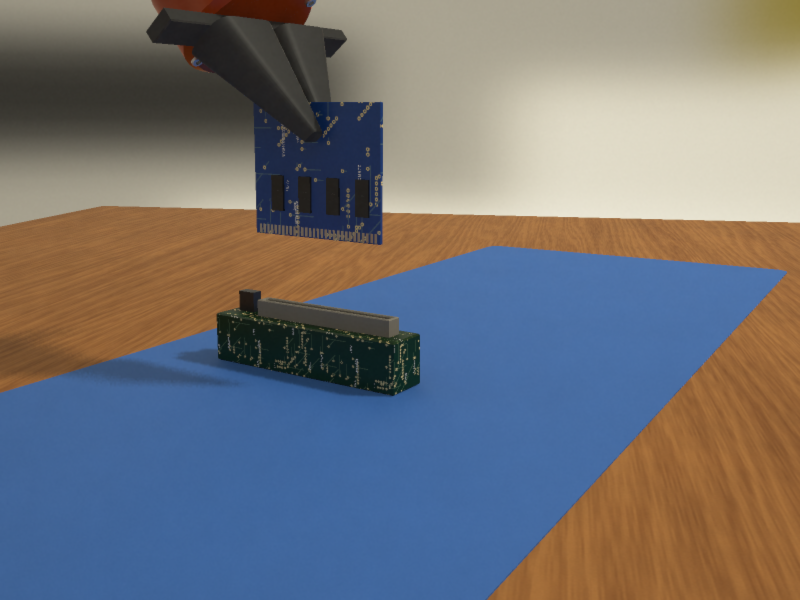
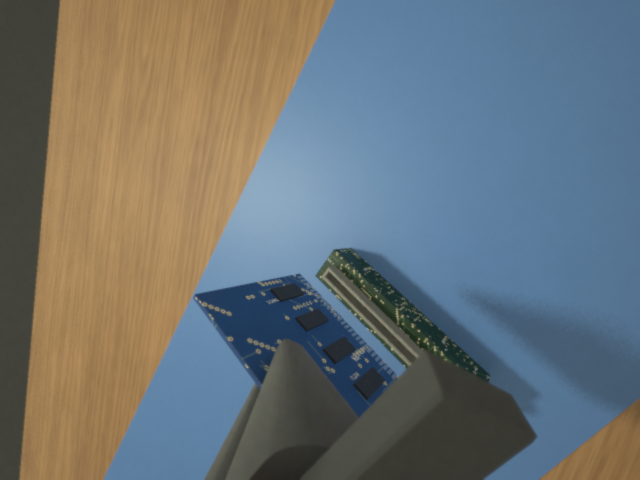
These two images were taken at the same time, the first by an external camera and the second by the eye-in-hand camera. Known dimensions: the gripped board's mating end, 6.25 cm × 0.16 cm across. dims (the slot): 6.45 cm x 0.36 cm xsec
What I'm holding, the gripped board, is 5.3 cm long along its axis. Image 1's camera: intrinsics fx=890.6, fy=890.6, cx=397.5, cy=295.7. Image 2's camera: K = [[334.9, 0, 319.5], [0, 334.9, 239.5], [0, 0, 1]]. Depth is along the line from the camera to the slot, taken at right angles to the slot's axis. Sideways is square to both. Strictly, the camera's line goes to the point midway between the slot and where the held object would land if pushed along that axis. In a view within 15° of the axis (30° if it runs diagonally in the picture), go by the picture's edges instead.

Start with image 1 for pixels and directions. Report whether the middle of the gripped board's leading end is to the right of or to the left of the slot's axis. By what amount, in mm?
Left, 3.0 mm
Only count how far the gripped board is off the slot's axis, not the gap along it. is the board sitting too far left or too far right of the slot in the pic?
too far left
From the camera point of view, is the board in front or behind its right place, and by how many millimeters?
In front, 4.1 mm
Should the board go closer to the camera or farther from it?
Farther
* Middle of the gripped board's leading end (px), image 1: [316, 238]
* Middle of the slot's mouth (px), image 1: [325, 307]
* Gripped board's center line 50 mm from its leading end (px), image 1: [315, 110]
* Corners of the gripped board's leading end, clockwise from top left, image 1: [258, 232], [261, 232], [380, 244], [377, 244]
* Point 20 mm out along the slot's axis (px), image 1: [324, 259]
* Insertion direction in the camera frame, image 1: [0.00, 0.98, 0.20]
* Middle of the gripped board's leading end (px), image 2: [350, 328]
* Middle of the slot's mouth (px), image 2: [373, 320]
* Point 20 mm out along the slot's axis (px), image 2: [354, 331]
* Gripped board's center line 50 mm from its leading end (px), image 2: [264, 377]
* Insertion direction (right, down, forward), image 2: [0.53, -0.03, 0.85]
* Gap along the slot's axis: 29.4 mm
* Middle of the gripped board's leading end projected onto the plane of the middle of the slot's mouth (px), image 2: [379, 312]
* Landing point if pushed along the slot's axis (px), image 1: [317, 310]
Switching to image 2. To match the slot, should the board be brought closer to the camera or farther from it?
Farther
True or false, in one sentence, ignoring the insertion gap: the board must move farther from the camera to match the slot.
True, it must move farther from the camera.
